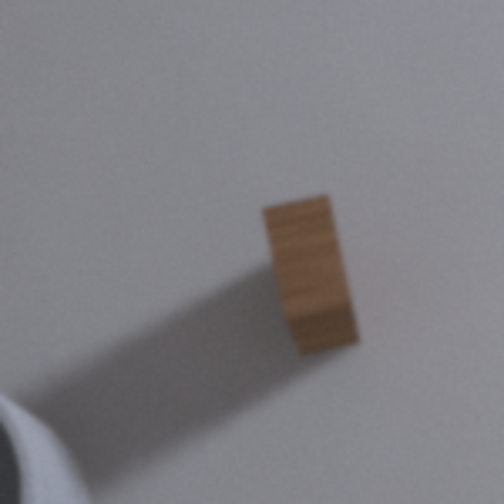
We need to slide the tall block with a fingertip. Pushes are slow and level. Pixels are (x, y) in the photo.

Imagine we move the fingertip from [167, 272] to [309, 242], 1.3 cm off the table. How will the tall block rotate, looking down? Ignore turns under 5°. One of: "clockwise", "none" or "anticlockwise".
clockwise
